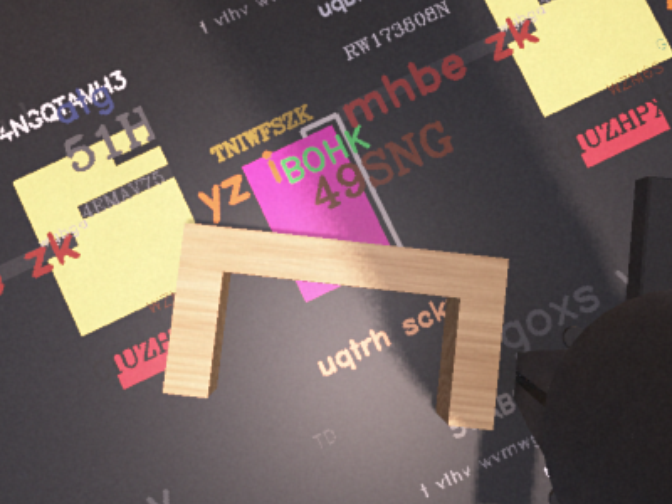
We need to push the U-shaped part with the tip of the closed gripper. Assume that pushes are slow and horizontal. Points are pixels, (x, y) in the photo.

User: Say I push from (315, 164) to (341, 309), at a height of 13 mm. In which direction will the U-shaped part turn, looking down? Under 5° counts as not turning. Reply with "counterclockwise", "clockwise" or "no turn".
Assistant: no turn
